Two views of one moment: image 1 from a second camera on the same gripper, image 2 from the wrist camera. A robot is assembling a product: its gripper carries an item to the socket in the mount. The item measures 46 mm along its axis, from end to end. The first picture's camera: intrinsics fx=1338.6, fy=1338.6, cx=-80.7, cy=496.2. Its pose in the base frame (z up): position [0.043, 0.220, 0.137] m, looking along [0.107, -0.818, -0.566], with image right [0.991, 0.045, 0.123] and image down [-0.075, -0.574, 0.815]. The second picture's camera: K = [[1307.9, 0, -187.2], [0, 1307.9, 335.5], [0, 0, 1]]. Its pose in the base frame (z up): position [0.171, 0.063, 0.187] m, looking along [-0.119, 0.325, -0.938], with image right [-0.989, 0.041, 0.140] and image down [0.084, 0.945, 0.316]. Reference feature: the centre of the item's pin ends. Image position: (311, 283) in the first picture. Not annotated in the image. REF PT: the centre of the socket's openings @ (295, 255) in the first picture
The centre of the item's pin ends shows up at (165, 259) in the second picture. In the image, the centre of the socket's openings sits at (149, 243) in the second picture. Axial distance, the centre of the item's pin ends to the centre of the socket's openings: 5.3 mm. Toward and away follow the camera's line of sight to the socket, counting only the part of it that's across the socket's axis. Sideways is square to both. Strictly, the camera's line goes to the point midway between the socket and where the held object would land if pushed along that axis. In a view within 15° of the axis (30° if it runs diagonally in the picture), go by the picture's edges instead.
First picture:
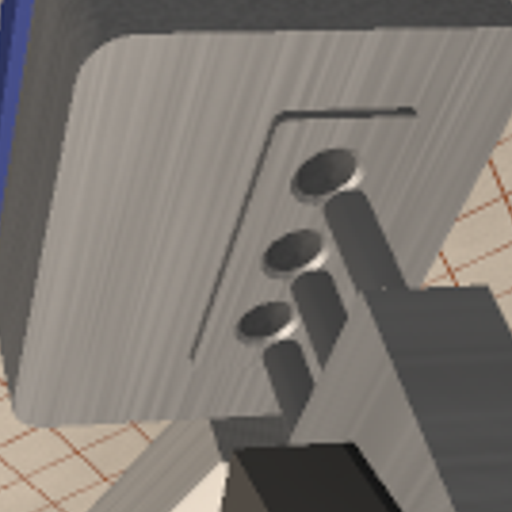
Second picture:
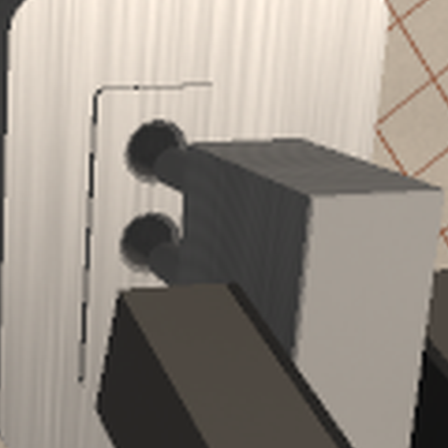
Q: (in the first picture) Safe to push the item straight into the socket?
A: Yes. It's lined up and straight, so push it straight in.
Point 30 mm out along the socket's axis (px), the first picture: (376, 457)
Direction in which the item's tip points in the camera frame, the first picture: [-0.12, -0.82, 0.57]
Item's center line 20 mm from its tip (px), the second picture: (235, 306)
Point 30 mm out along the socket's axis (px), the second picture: (254, 311)
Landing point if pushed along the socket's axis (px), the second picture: (149, 249)
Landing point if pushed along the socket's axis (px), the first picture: (297, 250)
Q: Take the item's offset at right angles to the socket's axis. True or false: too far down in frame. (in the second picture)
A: True
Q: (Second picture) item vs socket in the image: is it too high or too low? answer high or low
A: low
